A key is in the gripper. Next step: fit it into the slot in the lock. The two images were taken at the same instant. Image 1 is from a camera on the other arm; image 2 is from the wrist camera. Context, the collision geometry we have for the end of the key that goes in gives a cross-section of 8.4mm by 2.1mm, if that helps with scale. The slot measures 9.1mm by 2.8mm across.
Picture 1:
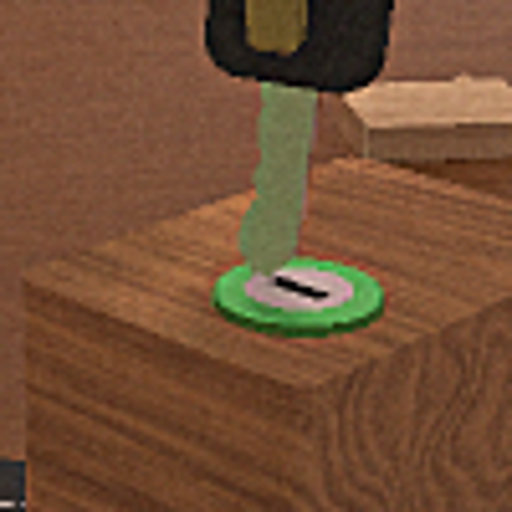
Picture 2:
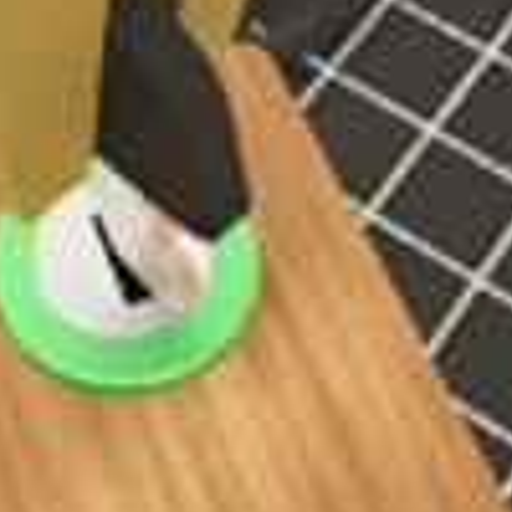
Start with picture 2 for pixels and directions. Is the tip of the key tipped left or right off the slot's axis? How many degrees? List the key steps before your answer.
Tip at (166, 287)
30 mm back along its center line: (101, 110)
If it were straight, that would be at (184, 71)
The difference has a component of 80.6 px left
At about 15.48 px/mm, that's 80.6 / 15.48 = 5.2 mm
Its top leans asin(5.2 / 30) = 10° that way, so its tip points right
Answer: Right, 10°
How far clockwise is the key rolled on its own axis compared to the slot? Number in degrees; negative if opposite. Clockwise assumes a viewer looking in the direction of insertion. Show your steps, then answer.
Across its tip, its midline runs from (157, 296) to (175, 278)
Matched to the slot, that would run from (154, 292) to (178, 282)
So it's rolled about 23° counterclockwise
Answer: -23
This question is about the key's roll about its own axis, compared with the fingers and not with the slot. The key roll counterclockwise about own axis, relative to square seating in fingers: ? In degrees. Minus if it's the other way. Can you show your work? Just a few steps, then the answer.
Across its tip, its midline runs from (157, 296) to (175, 278)
Square in the fingers, that would run from (157, 296) to (175, 278)
So it's rolled about 0°
Answer: 0
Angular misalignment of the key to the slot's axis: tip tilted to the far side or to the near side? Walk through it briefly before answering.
Tip at (166, 287)
30 mm back along its center line: (101, 110)
If it were straight, that would be at (184, 71)
The difference has a component of 38.8 px to the near side
At about 12.75 px/mm, that's 38.8 / 12.75 = 3.0 mm
Its top leans asin(3.0 / 30) = 6° that way, so its tip points to the far side
Answer: Far side
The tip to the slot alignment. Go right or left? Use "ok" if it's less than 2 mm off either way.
Left
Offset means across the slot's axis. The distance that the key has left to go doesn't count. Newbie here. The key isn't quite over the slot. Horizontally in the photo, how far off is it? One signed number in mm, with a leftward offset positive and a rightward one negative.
-3.7 mm
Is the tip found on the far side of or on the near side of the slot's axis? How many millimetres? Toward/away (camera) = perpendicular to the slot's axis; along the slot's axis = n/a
Near side, 3.3 mm
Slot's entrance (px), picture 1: (298, 288)
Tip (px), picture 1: (262, 273)
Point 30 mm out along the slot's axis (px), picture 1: (304, 69)
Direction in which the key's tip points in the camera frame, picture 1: [-0.13, 0.99, 0.11]
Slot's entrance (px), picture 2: (122, 256)
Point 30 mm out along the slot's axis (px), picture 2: (130, 39)
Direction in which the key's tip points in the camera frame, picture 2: [0.17, 0.50, 0.85]
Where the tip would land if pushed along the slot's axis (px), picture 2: (166, 295)
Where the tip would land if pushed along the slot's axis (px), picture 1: (262, 283)
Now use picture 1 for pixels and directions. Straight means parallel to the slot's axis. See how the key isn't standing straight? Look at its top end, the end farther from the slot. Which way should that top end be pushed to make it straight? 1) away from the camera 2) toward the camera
2
